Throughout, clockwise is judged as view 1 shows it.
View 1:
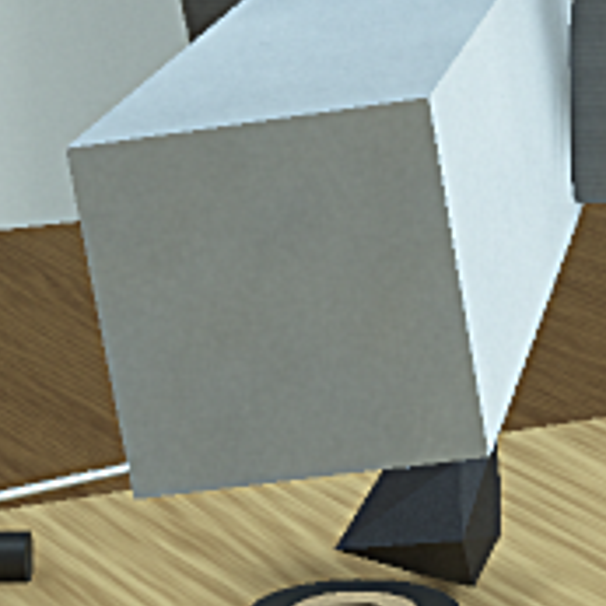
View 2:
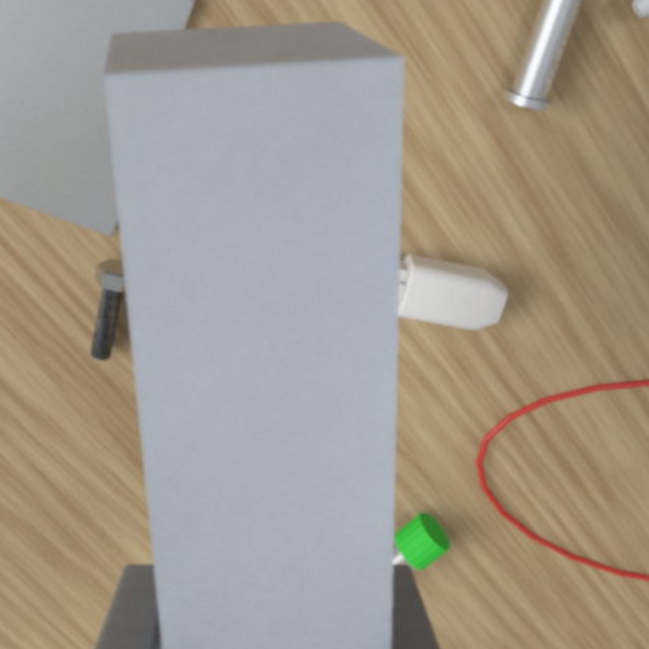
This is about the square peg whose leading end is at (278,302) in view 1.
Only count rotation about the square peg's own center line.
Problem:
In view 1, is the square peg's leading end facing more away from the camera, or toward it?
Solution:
toward

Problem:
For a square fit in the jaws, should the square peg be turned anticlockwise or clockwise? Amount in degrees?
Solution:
clockwise, 8 deg
